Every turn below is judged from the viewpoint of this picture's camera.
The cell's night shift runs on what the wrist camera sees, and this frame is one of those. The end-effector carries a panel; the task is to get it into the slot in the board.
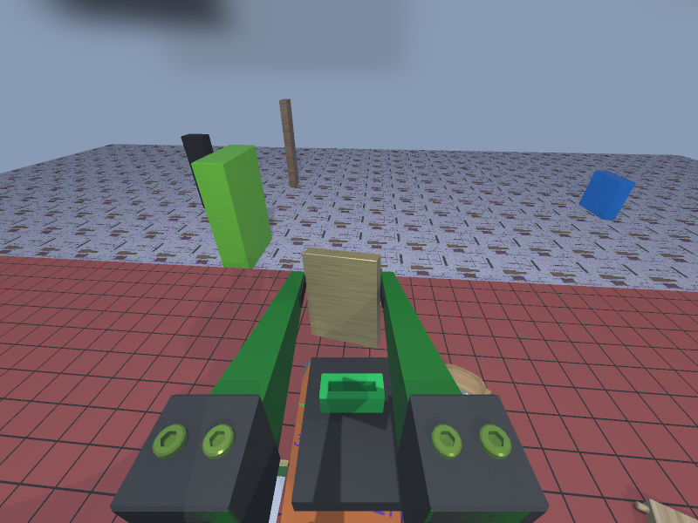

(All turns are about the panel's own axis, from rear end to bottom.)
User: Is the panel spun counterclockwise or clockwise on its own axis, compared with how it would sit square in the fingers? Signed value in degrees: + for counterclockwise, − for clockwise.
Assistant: -19.5
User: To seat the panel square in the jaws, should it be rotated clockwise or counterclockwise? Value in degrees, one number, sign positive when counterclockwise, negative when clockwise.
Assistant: 19.5
